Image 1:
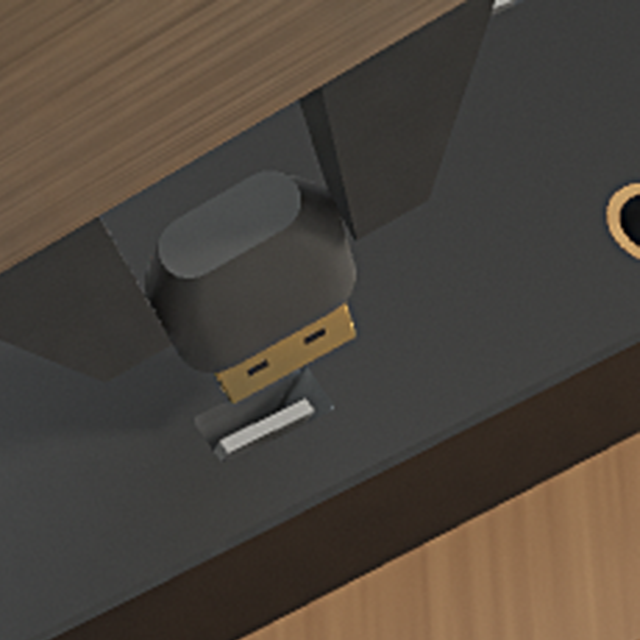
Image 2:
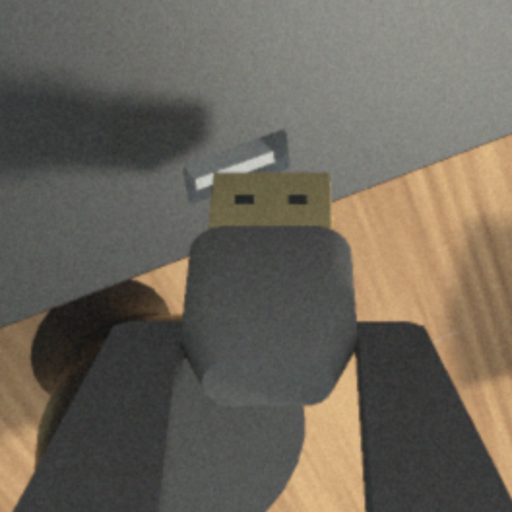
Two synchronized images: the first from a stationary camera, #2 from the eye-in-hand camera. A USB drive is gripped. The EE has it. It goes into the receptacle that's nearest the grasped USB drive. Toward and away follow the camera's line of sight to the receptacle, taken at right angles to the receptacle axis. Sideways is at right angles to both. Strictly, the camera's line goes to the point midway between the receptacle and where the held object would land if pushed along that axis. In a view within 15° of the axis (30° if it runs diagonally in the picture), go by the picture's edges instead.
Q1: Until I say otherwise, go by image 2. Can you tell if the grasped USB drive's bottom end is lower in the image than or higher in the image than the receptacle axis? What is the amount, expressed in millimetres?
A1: 0.8 mm higher

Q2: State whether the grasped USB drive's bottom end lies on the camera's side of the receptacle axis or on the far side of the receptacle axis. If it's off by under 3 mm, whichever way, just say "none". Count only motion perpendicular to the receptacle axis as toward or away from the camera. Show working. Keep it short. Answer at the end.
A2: Image 2: tip at (271, 189), receptacle at (237, 166)
Image 1: tip at (282, 350), receptacle at (264, 413)
Let g be the gap along the axis, d the offset away from image 2's camera, and s the offset downward in image 2
s ≈ -0.8 mm
In image 2 it looks 4.2 mm out along the axis: 0.61 g + 0.79 d = 4.2
In image 1 it looks -1.6 mm across the axis (right is positive): 1.0 d + 0.06 s = -1.6
Solving: g = 8.9 mm, d = -1.6 mm
Final answer: none

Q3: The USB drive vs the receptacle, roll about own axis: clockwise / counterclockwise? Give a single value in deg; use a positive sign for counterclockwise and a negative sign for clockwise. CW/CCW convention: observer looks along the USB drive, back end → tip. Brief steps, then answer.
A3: Across its tip, its midline runs from (213, 189) to (329, 189)
Matched to the receptacle, that would run from (214, 194) to (329, 184)
So it's rolled about 6° clockwise
Final answer: -6

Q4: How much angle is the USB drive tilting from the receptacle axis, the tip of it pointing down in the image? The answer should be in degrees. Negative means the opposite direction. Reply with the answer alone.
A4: -22

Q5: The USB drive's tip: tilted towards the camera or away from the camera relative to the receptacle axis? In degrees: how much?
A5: 17° away

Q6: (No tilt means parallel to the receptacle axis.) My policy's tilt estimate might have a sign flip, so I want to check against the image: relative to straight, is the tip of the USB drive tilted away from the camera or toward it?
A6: The tip is tilted away from the camera.

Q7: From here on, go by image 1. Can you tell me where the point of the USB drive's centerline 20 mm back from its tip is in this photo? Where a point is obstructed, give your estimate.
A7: (250, 275)

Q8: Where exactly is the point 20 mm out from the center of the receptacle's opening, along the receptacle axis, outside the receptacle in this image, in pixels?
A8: (336, 296)

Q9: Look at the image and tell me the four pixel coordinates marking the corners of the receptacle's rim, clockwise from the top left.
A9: (191, 418), (304, 363), (336, 408), (222, 464)

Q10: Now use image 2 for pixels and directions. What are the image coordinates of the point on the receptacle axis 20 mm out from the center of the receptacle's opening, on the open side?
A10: (326, 254)

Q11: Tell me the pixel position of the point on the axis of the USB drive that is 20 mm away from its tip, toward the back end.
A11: (269, 303)

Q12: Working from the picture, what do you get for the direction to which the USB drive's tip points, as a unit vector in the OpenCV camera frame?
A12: [0.00, -0.62, 0.78]

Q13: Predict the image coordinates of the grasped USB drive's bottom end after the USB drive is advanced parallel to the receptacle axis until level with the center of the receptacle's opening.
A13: (234, 153)

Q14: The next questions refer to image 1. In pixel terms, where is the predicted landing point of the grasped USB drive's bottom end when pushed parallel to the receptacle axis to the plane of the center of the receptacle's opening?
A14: (252, 399)

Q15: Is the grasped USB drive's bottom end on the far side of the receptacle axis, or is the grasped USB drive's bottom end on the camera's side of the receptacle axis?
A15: far side

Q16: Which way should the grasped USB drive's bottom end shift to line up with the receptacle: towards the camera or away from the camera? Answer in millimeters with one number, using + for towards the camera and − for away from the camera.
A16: 0.7

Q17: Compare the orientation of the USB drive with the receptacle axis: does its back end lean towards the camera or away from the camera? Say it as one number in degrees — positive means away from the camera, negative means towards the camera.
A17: -24

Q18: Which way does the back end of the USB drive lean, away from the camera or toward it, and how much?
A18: Toward the camera, 24 degrees.
